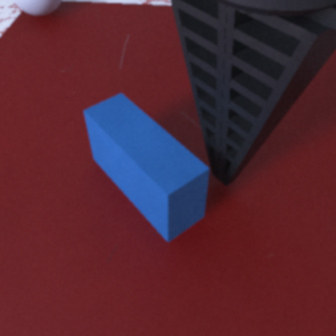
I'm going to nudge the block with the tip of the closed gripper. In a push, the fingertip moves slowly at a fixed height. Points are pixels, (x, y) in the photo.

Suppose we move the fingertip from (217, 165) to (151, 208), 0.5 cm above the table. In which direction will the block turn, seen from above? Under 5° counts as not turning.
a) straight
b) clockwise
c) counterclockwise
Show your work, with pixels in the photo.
In the photo, it goes mostly left.
The center of mass is at (143, 163). Projected to the push's height, it's at (144, 179).
The push's line passes below the center of mass.
Pushing left, below the center of mass, turns it clockwise.
Answer: b
